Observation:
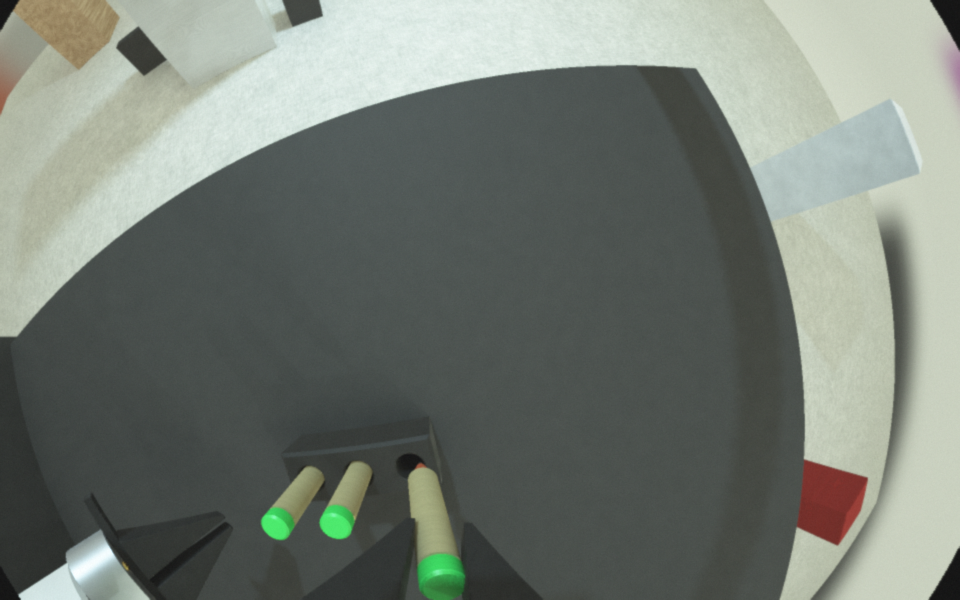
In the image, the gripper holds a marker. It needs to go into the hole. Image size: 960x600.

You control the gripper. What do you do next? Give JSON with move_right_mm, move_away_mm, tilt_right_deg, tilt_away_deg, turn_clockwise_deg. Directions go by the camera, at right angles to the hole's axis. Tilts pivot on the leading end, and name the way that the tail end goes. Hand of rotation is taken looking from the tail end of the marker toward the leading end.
{"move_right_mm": -4.7, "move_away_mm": 7.2, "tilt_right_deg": -5, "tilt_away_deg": 0, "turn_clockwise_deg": 0}
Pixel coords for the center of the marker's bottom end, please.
[420, 463]
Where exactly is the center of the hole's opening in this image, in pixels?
[410, 467]
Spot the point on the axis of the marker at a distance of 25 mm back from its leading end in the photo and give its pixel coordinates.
[424, 486]
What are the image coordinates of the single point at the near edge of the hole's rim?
[411, 454]
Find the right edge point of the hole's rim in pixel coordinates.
[424, 468]
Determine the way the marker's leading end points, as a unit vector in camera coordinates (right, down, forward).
[-0.21, 0.06, 0.98]
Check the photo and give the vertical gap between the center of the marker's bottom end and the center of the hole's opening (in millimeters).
9.6 mm
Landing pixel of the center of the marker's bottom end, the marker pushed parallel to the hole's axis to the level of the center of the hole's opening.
[420, 455]
